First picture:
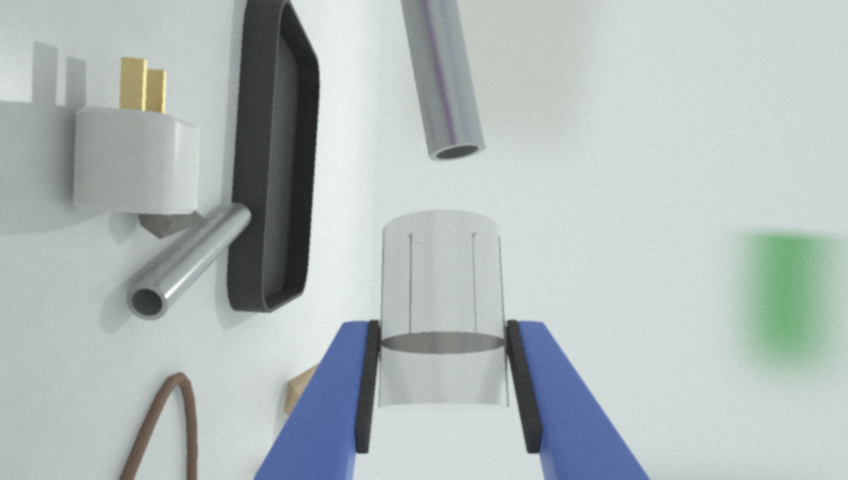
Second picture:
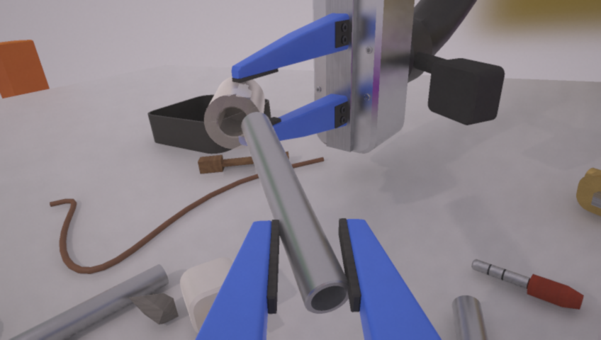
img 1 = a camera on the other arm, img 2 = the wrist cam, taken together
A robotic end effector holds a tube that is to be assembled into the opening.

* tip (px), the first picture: (457, 152)
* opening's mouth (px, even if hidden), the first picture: (441, 233)
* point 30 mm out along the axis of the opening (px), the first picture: (440, 128)
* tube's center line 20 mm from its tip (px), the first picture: (442, 72)
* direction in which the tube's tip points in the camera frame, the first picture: [0.17, 0.98, -0.12]
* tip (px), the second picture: (255, 125)
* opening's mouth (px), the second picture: (233, 122)
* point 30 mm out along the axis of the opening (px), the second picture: (226, 145)
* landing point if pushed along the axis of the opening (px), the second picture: (257, 114)
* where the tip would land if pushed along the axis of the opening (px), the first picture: (458, 213)
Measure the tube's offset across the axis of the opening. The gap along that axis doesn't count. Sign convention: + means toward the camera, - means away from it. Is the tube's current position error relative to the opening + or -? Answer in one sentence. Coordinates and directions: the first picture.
The error is +.
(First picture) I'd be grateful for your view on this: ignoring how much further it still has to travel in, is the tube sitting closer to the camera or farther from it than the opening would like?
closer
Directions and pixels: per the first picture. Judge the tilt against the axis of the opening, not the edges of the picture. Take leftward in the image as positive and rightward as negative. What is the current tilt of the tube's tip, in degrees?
-9°
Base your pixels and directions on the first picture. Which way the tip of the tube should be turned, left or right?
It should be turned to the left.
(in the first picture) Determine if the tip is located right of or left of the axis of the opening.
right
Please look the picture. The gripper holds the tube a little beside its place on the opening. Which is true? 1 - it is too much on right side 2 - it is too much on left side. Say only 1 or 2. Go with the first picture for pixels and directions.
1
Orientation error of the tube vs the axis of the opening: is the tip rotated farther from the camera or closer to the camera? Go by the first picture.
farther
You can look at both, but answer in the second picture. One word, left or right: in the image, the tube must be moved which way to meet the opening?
left
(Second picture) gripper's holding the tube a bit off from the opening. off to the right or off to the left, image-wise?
to the right
